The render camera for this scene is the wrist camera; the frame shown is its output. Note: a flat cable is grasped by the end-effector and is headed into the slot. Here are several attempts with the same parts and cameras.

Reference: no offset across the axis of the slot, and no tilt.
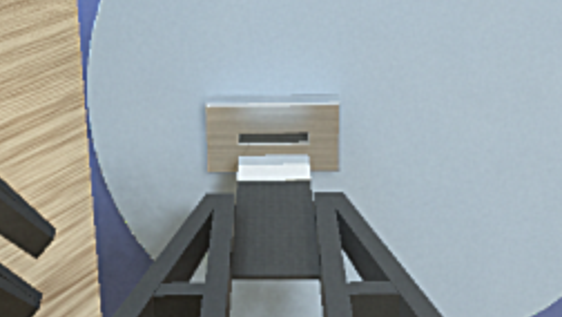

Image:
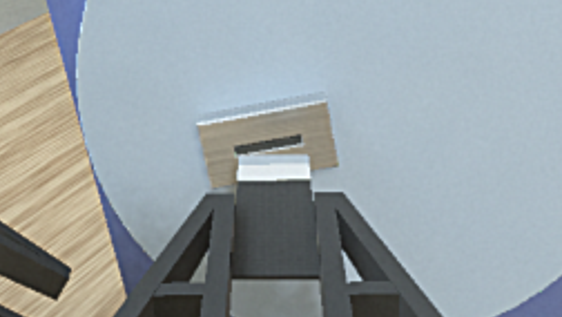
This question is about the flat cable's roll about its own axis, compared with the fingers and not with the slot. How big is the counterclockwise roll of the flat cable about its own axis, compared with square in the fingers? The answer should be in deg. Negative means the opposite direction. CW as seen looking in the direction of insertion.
0
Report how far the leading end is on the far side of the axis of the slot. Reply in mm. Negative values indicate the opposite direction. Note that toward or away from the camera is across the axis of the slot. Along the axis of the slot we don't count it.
-2.3
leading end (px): [273, 158]
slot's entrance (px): [267, 145]
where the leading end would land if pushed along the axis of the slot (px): [273, 134]
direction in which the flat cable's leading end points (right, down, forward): [0.03, -0.30, 0.95]

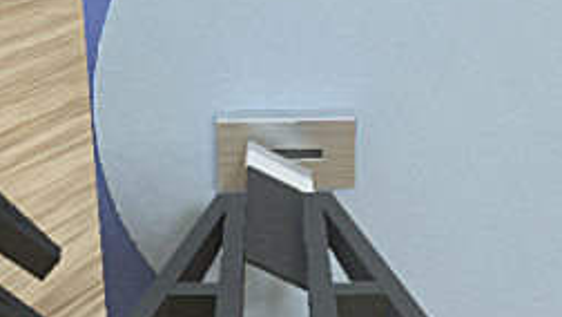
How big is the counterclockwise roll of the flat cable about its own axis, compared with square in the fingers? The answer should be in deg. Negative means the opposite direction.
-29
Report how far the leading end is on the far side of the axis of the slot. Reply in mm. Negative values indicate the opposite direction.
-0.6
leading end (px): [279, 158]
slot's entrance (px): [286, 155]
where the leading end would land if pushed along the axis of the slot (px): [278, 152]
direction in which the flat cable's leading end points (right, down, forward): [0.03, -0.30, 0.95]

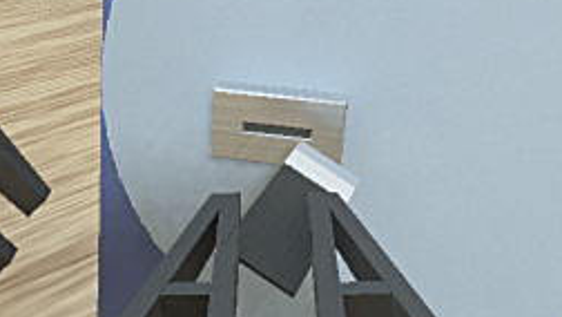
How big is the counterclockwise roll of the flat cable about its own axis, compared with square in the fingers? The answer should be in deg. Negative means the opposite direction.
-30
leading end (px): [329, 162]
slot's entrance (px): [276, 130]
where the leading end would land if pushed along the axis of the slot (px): [332, 143]
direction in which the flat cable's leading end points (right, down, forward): [0.33, -0.27, 0.90]

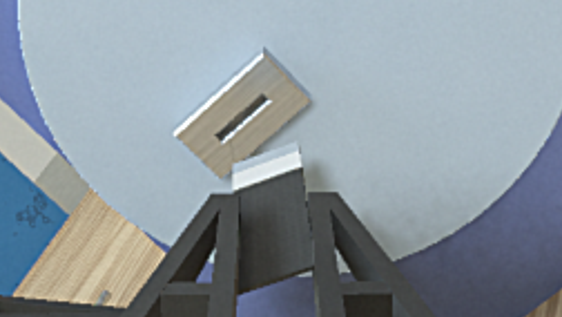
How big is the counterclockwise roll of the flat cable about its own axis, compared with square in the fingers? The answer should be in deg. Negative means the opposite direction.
20
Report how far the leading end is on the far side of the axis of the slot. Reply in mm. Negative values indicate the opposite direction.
-1.2
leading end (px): [266, 155]
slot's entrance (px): [241, 118]
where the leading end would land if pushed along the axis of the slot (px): [266, 113]
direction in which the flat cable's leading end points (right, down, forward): [0.01, -0.32, 0.95]

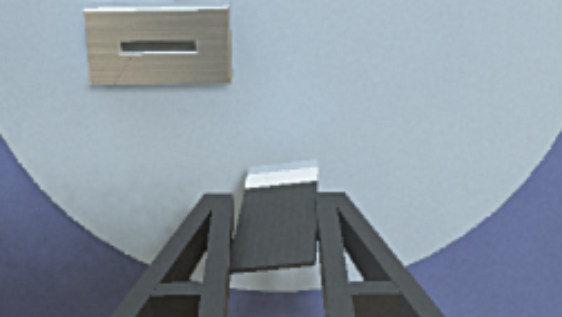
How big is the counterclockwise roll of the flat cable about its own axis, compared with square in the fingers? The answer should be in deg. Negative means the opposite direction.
7
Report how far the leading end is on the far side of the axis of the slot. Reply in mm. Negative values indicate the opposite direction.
18.5
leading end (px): [283, 166]
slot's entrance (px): [158, 47]
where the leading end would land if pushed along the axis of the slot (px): [283, 165]
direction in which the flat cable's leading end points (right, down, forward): [0.09, -0.23, 0.97]

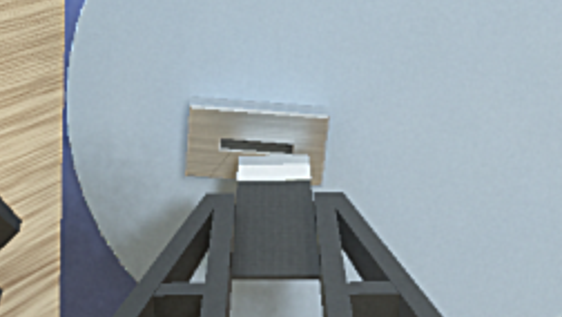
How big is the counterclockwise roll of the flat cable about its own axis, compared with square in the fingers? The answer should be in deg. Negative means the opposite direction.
0
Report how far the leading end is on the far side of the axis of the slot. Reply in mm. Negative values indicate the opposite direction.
1.1
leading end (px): [273, 158]
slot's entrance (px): [256, 147]
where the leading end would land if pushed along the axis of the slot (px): [273, 153]
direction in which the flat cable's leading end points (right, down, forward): [0.03, -0.30, 0.95]

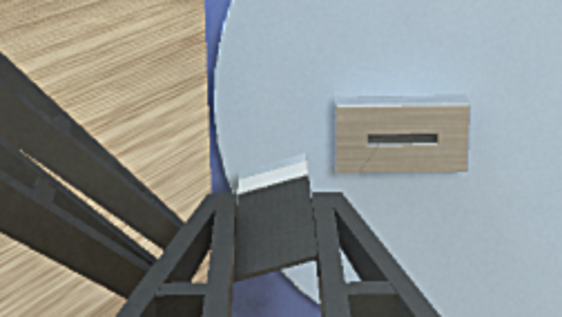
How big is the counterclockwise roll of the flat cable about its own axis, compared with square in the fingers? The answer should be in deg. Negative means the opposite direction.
16
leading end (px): [273, 165]
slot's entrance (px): [402, 139]
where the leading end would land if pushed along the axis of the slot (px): [272, 143]
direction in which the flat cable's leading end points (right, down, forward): [0.03, -0.24, 0.97]
